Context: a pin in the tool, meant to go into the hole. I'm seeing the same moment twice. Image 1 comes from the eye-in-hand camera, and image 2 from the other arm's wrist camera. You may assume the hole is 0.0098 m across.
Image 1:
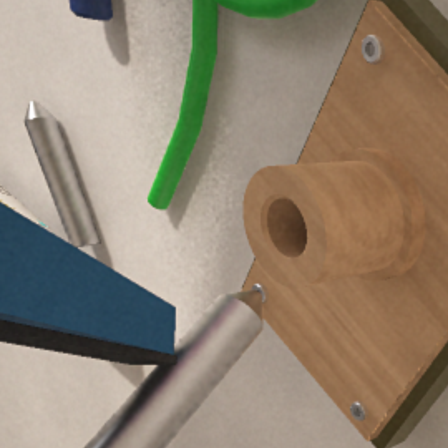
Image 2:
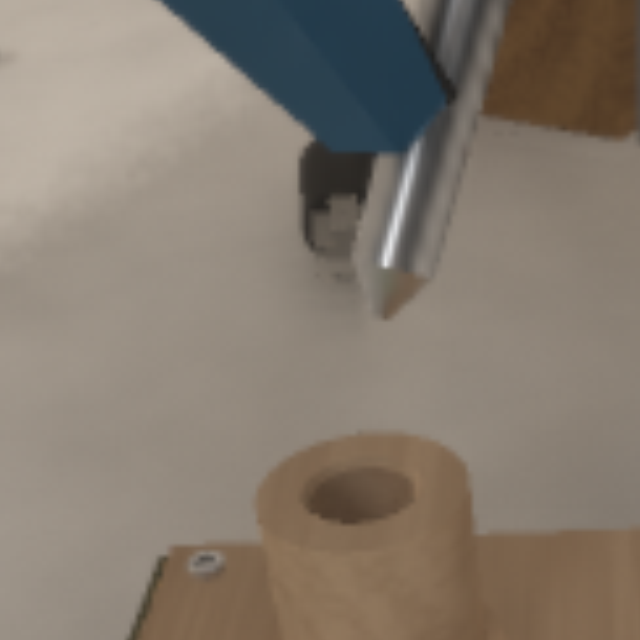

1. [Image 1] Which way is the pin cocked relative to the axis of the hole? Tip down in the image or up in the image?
Up
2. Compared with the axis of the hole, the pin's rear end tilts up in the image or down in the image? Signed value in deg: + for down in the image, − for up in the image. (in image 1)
30.3
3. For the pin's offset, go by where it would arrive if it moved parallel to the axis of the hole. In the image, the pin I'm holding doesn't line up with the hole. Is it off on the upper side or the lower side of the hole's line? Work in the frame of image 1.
lower
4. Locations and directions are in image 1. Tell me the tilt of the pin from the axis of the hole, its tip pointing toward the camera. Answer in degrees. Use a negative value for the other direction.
1.6
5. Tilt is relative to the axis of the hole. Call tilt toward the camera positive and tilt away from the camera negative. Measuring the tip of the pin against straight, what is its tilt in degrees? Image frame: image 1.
+1.6°
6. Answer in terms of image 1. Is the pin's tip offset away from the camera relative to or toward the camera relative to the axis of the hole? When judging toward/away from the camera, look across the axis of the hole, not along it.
Toward
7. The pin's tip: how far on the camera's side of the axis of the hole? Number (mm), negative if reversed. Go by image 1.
4.5
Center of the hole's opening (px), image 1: (283, 228)
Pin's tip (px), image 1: (257, 294)
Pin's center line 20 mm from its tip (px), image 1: (178, 386)
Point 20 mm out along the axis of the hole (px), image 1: (178, 244)
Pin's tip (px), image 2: (380, 317)
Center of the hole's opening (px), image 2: (361, 489)
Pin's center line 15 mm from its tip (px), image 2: (423, 153)
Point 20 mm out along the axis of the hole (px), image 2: (332, 291)
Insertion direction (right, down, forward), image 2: [0.13, 0.78, 0.61]
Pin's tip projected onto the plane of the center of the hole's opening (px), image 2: (394, 431)
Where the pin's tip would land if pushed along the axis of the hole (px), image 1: (315, 280)
